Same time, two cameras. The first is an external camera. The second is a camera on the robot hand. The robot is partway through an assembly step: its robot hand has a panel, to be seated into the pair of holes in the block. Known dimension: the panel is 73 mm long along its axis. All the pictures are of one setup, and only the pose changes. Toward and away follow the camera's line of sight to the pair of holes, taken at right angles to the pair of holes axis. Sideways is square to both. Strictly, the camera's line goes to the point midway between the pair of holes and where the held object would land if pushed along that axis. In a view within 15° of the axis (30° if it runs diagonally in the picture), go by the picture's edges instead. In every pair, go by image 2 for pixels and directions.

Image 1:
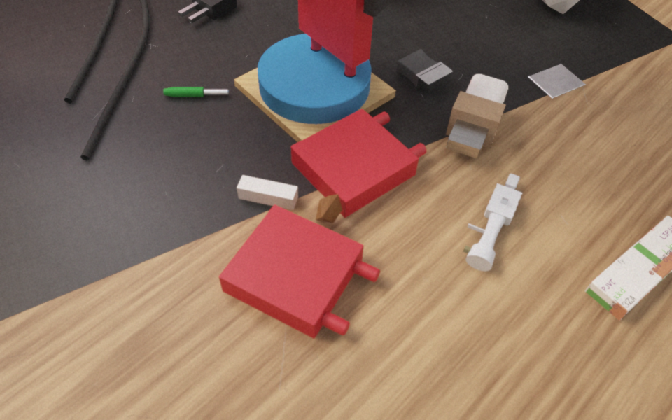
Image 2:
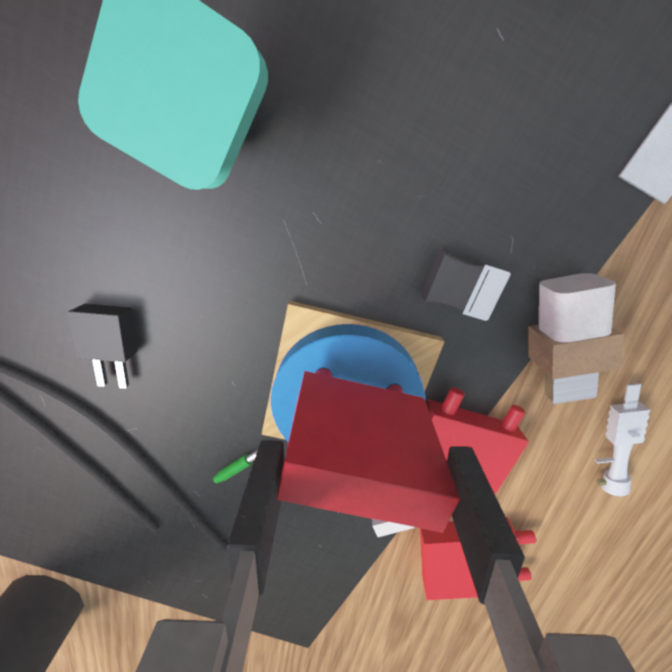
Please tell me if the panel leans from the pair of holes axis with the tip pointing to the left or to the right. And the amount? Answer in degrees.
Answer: 0°
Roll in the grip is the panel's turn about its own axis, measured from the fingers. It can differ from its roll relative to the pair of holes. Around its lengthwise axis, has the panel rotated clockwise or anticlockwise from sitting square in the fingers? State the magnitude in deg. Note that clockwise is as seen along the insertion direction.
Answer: 13° clockwise
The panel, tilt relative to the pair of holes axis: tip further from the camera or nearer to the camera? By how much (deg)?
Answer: 0°
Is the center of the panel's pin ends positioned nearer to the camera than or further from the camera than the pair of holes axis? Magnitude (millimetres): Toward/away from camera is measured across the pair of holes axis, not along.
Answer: 0 mm
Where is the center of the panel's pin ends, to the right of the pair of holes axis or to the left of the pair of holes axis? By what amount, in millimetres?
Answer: 0 mm
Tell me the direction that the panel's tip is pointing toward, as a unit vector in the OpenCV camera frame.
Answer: [0.02, -0.39, 0.92]

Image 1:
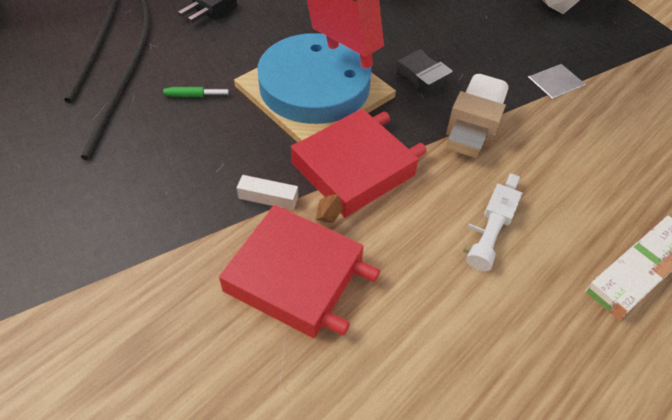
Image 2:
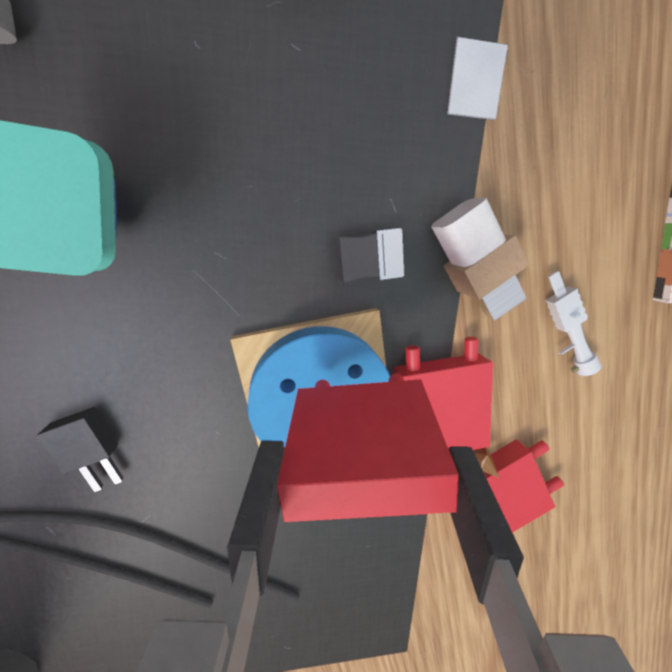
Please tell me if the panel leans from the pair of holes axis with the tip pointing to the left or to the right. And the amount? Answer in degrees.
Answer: 12° right
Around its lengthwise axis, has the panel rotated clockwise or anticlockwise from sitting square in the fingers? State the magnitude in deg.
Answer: 7° anticlockwise
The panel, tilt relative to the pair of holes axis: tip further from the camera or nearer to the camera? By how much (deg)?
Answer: 1° nearer
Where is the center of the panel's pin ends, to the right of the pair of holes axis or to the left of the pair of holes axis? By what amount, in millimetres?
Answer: 17 mm right
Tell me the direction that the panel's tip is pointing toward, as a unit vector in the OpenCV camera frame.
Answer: [0.02, -0.39, 0.92]

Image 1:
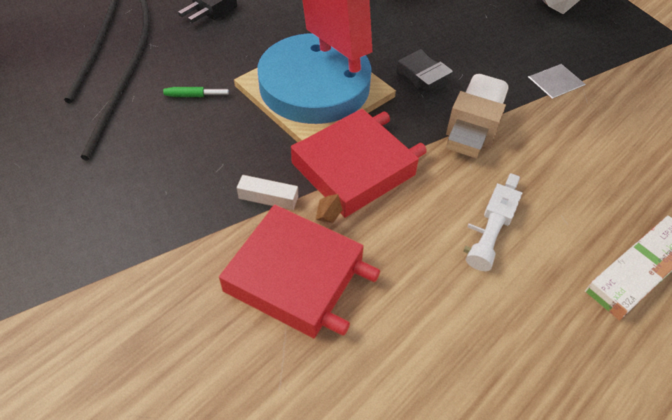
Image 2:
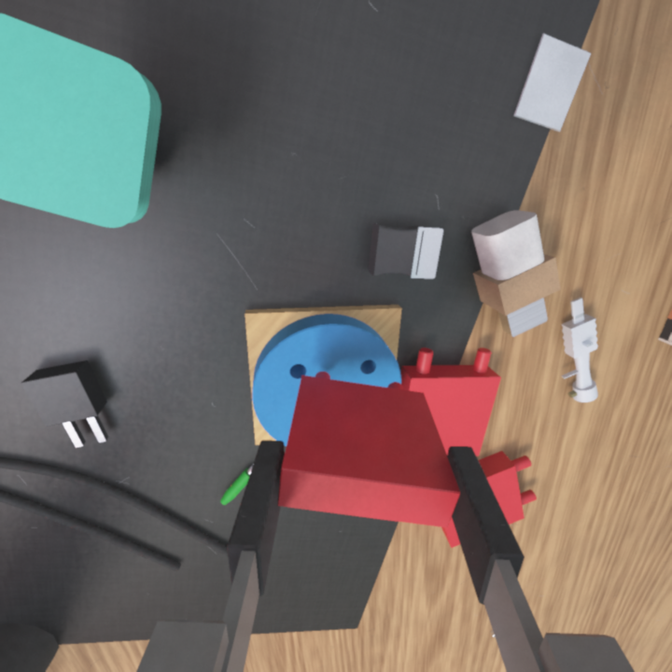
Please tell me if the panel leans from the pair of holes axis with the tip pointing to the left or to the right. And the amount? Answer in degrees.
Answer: 10° right
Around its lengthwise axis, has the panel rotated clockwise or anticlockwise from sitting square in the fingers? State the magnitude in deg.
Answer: 8° clockwise
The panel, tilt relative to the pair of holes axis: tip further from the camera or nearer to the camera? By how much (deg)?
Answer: 4° further
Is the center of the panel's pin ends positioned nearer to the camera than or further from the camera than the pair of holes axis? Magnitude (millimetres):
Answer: 7 mm further
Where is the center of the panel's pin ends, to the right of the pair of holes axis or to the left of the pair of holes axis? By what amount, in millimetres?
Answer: 9 mm right
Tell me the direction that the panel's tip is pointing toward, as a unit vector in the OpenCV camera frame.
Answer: [0.02, -0.39, 0.92]

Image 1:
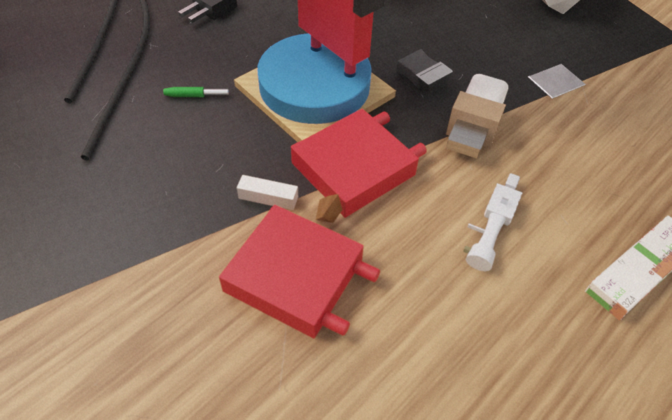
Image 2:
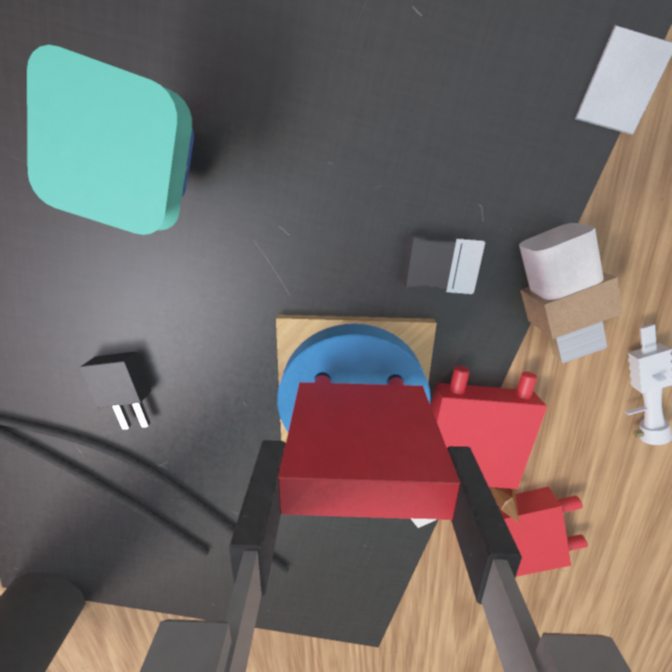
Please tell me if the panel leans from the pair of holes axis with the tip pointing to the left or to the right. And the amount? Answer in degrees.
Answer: 0°
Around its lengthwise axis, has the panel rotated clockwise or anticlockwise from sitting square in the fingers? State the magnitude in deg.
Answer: 0°
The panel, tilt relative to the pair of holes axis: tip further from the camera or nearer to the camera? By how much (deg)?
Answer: 0°
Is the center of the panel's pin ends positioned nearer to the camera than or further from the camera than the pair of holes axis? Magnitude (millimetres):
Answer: 0 mm
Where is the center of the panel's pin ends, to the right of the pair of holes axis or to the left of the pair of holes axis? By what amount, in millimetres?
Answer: 0 mm
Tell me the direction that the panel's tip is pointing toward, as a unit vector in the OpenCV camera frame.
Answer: [0.02, -0.39, 0.92]

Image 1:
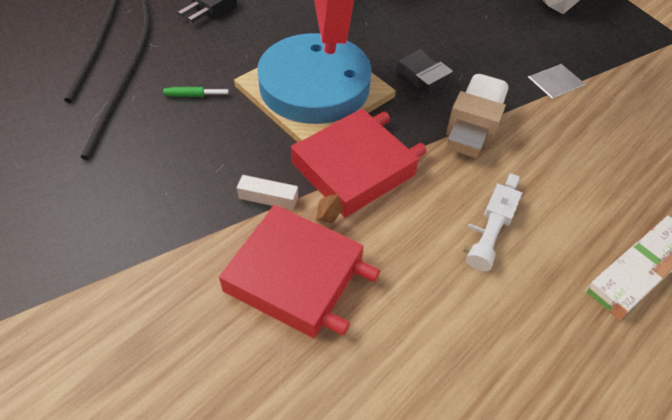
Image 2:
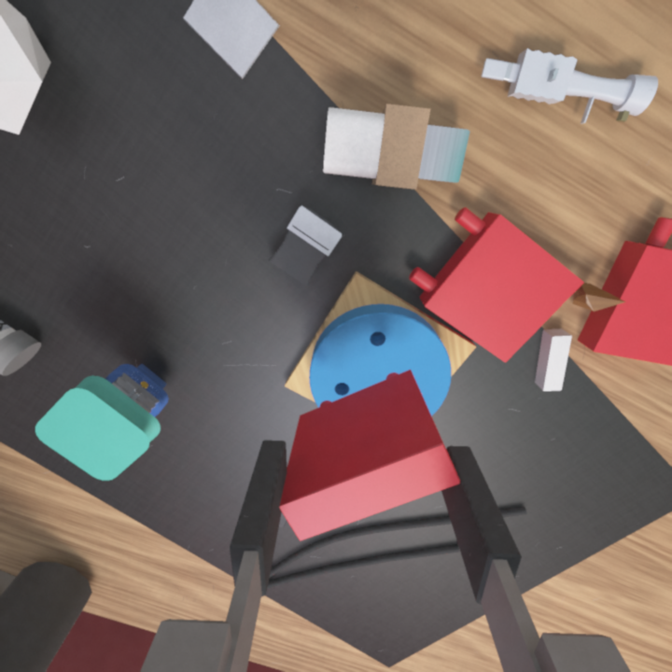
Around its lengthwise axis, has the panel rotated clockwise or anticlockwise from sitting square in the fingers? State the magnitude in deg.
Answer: 27° anticlockwise
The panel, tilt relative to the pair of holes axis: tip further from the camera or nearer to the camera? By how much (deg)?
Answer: 6° further
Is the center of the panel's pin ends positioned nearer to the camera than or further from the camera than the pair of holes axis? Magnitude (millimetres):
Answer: 5 mm further
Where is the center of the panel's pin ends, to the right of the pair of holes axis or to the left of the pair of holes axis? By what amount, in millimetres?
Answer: 1 mm left
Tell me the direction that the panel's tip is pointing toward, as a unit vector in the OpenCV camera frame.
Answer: [0.03, -0.29, 0.96]

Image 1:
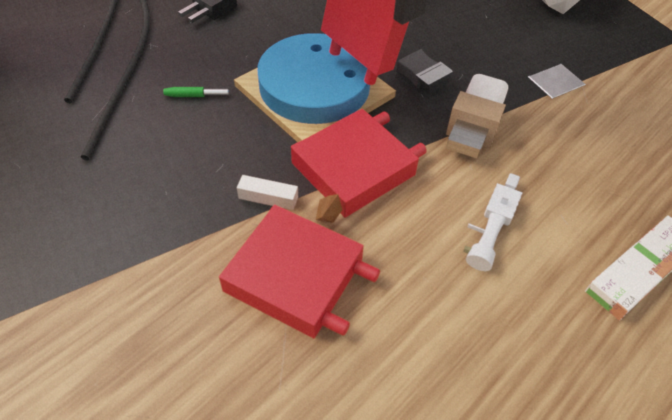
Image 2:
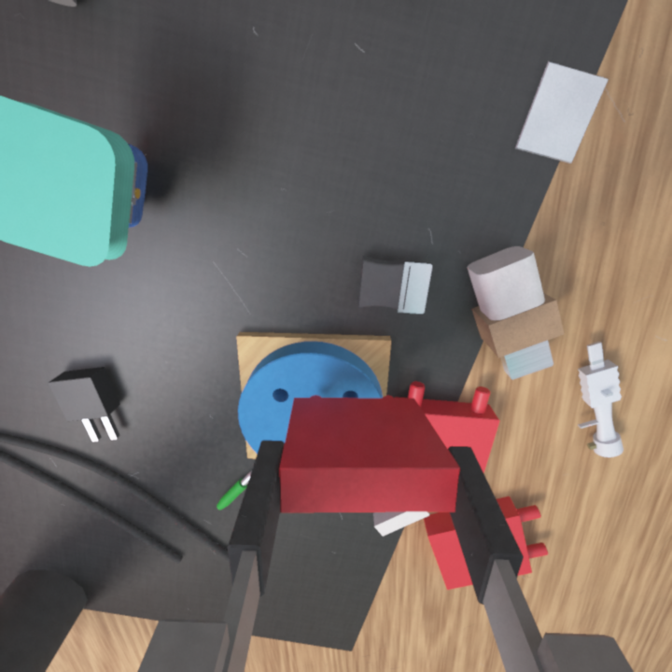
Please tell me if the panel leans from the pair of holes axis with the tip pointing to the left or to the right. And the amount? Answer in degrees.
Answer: 3° left
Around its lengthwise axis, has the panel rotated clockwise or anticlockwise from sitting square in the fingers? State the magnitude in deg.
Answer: 0°
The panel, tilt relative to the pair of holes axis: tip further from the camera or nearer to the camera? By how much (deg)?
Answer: 11° further
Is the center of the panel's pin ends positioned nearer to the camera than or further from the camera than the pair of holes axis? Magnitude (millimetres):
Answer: 1 mm nearer
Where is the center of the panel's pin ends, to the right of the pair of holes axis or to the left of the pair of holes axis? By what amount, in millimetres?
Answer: 19 mm right
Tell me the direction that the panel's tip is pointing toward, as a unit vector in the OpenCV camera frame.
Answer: [-0.04, -0.21, 0.98]
